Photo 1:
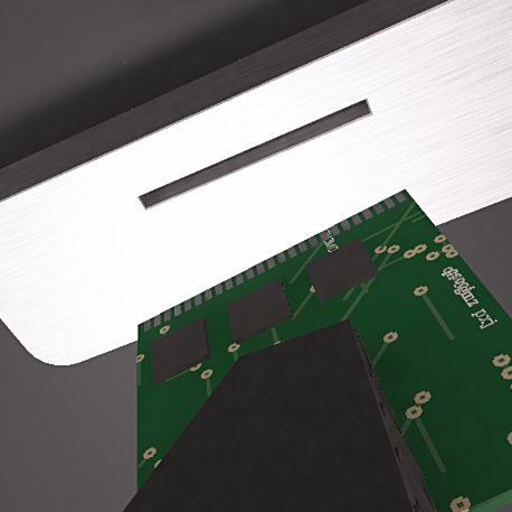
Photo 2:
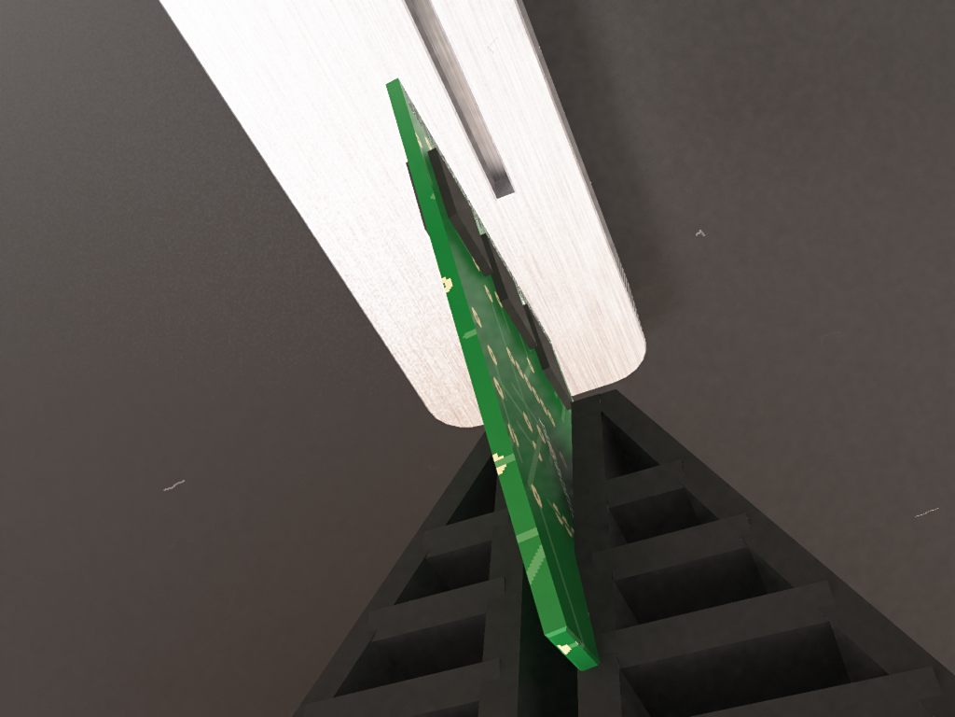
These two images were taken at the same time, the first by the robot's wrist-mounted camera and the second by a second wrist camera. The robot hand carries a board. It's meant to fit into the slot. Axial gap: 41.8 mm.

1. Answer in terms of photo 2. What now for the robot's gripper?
Tilt the board's tail end 8° left and 5° to the near side, pivoting on its leading end. Move the board 2 mm left and 1 mm to the near side. Then push it straight in.
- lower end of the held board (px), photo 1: (269,261)
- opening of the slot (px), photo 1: (251,156)
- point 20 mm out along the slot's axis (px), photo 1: (257,204)
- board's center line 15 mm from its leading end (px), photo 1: (283,304)
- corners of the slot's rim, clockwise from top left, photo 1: (138,197), (365,99), (371,113), (146,209)
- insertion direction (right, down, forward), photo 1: [-0.04, -0.61, 0.79]
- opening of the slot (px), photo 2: (448,70)
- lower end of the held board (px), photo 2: (480,230)
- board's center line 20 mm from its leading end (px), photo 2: (518,342)
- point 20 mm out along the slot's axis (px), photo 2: (455,136)
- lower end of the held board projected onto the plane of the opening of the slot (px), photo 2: (459,75)
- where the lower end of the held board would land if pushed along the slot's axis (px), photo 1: (255,148)
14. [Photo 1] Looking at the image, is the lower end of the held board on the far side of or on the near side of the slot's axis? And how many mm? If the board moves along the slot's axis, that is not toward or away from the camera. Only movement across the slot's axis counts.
2 mm to the near side
